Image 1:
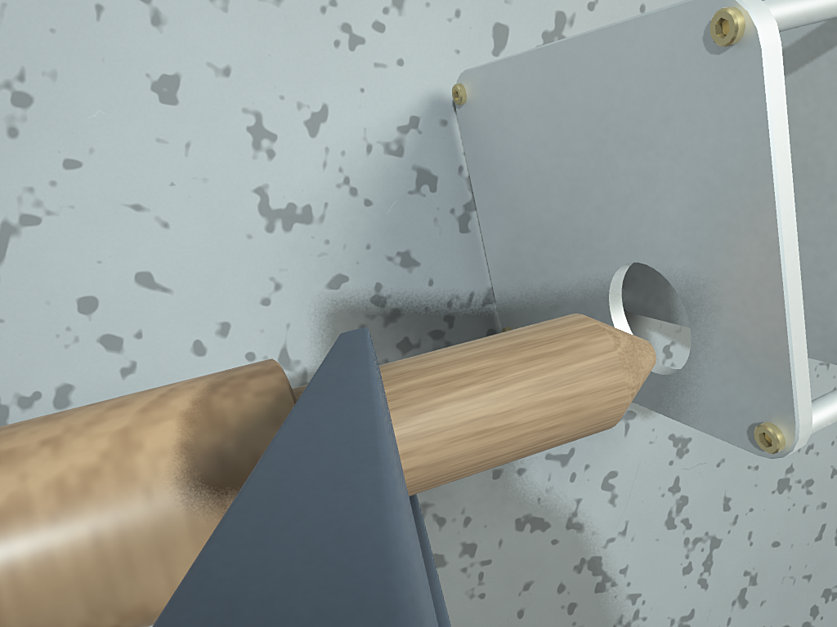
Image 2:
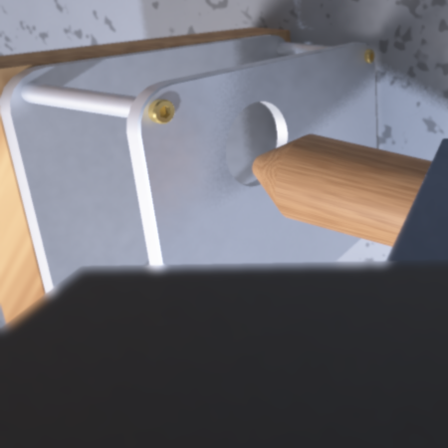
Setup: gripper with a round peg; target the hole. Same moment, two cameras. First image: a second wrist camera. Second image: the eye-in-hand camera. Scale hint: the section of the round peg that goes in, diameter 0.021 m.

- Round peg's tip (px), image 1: (646, 353)
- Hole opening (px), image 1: (647, 319)
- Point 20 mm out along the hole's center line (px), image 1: (566, 350)
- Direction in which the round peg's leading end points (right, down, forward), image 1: [0.92, -0.23, 0.33]
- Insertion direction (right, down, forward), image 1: [0.89, -0.31, 0.33]
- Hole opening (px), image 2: (258, 144)
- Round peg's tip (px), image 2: (260, 165)
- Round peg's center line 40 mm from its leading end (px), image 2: (407, 202)
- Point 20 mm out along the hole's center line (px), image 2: (320, 153)
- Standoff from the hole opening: 11.9 mm
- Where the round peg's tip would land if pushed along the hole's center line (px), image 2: (221, 158)
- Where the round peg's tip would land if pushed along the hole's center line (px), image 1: (696, 333)
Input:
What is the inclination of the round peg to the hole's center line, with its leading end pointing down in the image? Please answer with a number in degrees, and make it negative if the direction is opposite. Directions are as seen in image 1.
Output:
4.7
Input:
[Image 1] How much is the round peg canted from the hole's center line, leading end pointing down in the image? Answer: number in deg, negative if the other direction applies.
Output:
4.7
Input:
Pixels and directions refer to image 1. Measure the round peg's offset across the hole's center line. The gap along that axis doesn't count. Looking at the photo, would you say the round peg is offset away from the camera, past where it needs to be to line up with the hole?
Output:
No
